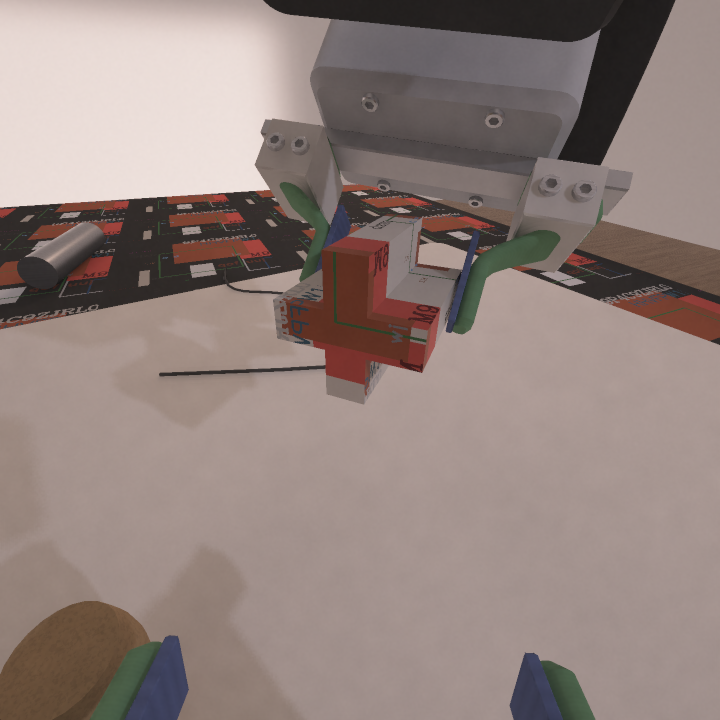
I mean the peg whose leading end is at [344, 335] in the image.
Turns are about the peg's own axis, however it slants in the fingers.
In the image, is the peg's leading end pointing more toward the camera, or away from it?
toward
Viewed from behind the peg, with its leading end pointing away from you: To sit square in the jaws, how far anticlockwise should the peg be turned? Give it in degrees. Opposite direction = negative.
5
